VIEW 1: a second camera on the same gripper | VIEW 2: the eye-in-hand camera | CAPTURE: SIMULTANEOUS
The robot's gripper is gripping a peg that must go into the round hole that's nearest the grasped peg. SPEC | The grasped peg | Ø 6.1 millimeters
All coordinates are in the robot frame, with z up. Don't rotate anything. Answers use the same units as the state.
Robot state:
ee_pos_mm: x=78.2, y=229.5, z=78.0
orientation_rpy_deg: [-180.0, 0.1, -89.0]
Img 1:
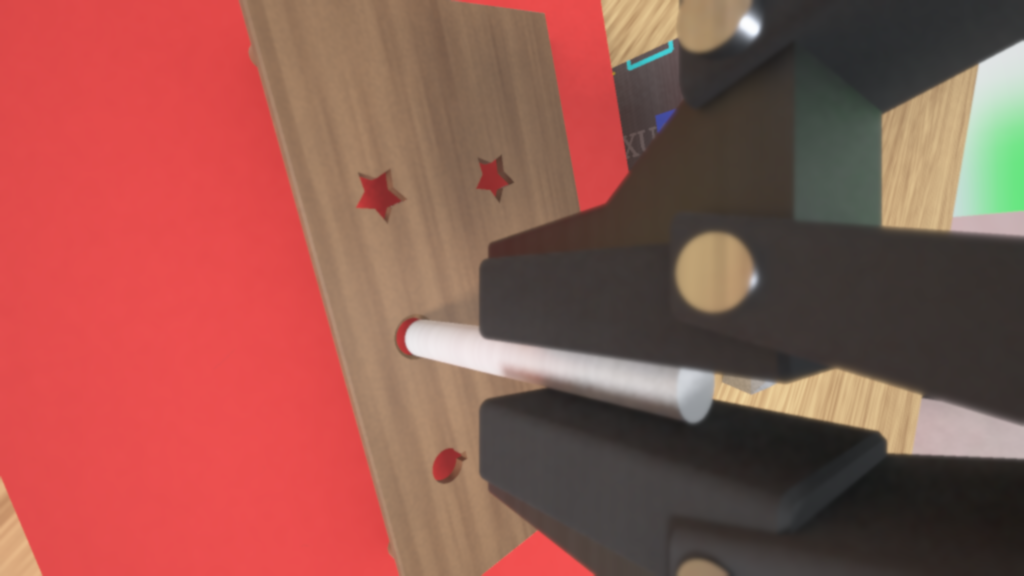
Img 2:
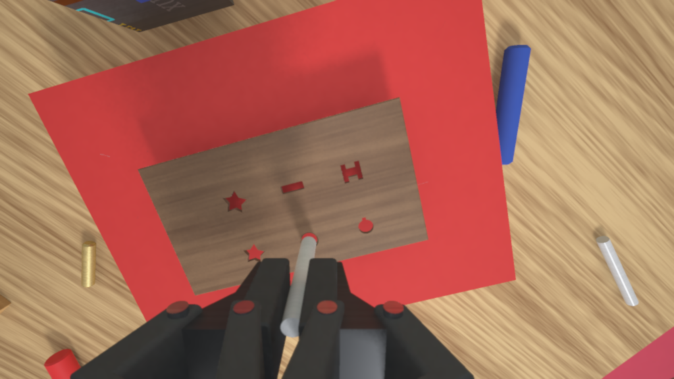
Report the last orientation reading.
[-180.0, 0.1, -89.0]

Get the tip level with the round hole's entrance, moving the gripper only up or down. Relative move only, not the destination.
x=0.0, y=0.0, z=-2.3

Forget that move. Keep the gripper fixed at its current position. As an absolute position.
x=78.2, y=229.5, z=78.0
